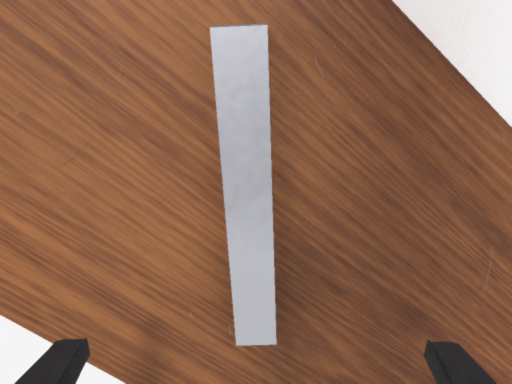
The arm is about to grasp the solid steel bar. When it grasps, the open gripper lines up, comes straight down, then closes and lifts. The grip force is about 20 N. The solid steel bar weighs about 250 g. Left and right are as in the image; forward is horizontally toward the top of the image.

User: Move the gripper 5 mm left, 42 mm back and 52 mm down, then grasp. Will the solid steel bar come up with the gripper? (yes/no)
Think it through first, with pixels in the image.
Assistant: Open fingertips: [141, 326] and [349, 327]
Their height above the table: 10 mm
Way in: clear.
The fingers overlap it by 6 mm from their tips.
Width at the pads: 16 mm
Once gripped, the pads press on it head-on.
Weight: about 250 g
Center of mass: [249, 204], 57 mm horizontally from the middle of where it's gripped
The pads can hold that.
Answer: yes

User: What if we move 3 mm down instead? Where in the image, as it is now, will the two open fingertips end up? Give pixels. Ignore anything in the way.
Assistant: [93, 337] and [421, 339]

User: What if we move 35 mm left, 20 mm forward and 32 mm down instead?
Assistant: [8, 219] and [288, 221]

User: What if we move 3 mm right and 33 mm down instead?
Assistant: [135, 271] and [397, 272]

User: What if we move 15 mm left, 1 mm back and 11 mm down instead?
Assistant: [51, 319] and [358, 321]

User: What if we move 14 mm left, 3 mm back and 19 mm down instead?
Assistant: [68, 305] and [355, 307]

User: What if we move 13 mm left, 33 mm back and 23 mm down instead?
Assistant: [93, 366] and [347, 368]

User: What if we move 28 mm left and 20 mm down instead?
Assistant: [22, 295] and [308, 297]
